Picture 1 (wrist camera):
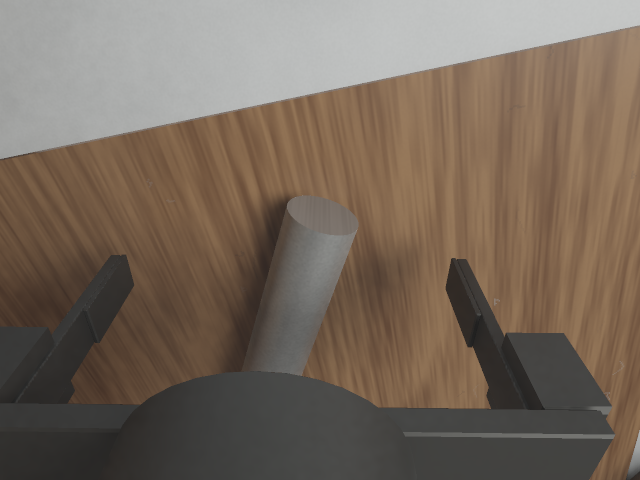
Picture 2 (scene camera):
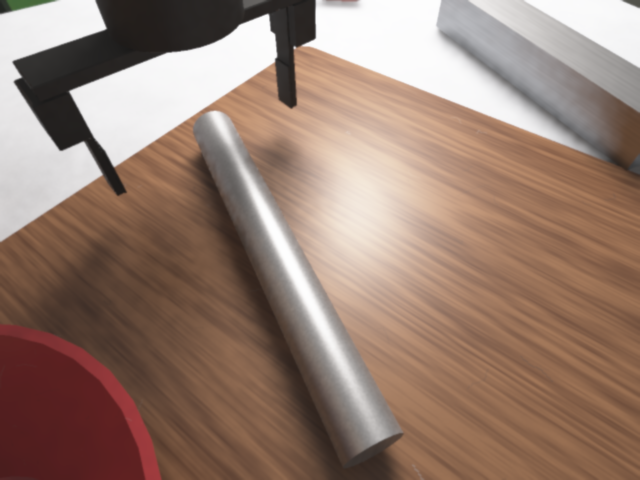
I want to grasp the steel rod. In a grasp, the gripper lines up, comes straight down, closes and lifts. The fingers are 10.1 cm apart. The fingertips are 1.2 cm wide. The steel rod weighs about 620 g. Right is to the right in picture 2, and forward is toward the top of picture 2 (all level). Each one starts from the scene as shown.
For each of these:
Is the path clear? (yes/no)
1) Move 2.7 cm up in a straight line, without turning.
yes
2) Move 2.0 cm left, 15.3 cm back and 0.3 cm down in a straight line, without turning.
no
